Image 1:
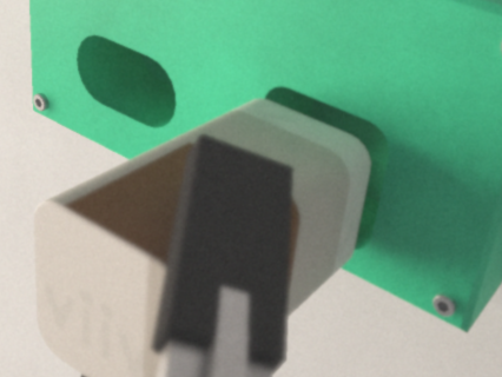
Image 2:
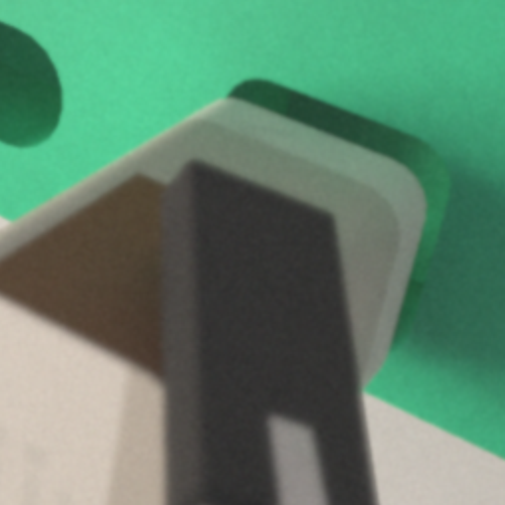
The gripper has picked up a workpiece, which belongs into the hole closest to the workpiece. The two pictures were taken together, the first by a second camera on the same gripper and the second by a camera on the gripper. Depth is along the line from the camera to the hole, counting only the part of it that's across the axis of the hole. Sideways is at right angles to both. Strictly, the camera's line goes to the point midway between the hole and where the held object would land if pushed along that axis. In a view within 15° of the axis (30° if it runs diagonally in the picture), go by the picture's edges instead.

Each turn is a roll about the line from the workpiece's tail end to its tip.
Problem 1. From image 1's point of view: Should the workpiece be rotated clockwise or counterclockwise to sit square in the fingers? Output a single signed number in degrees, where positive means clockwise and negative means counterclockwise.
25

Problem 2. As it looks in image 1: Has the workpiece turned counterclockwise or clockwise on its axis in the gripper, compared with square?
counterclockwise

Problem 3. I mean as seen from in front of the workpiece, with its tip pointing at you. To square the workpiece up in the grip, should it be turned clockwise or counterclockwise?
counterclockwise

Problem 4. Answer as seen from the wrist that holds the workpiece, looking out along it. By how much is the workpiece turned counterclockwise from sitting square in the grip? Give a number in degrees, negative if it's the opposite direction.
25
